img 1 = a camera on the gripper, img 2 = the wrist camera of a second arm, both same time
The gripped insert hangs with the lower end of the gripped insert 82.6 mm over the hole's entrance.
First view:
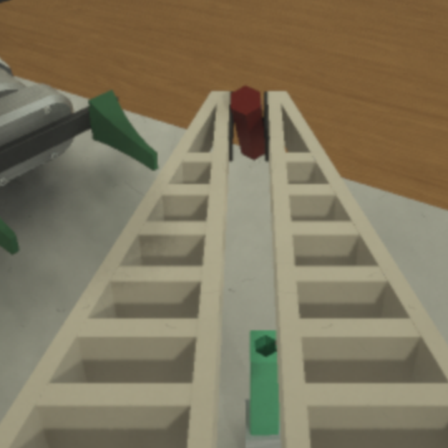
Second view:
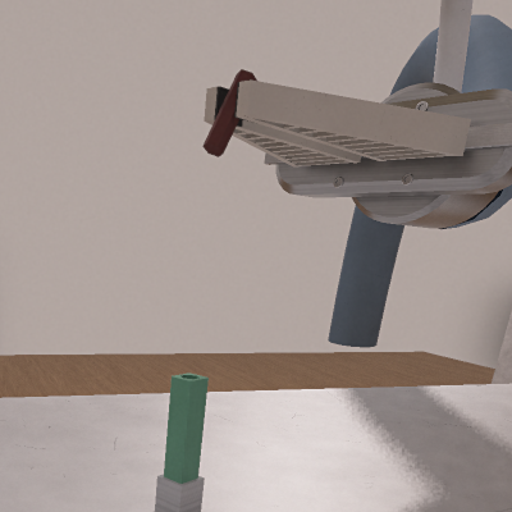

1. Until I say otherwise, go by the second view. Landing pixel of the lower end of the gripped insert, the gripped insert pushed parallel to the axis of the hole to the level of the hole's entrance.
(191, 380)
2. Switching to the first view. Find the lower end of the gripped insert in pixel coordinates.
(253, 146)
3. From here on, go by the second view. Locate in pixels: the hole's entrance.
(190, 376)
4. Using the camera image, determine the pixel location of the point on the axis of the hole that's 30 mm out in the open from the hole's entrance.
(196, 302)
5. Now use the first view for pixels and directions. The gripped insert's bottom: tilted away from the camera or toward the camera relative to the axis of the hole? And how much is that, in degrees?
Away, 27°
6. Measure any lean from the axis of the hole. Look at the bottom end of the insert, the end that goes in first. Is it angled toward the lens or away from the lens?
away
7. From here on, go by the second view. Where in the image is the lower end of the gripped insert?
(212, 150)
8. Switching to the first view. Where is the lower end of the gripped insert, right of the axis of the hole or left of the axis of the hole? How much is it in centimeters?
Left, 0.45 cm
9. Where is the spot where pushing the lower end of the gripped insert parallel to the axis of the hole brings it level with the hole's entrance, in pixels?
(252, 335)
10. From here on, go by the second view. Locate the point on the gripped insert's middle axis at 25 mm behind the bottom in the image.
(244, 82)
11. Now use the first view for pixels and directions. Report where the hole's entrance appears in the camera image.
(265, 345)
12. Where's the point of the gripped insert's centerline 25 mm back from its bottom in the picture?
(246, 103)
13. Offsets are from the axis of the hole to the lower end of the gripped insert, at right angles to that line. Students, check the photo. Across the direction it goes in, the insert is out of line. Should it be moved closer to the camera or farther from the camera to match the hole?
Closer
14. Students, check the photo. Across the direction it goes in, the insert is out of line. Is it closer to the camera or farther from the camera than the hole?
Farther
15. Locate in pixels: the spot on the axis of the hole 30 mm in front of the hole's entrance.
(267, 286)
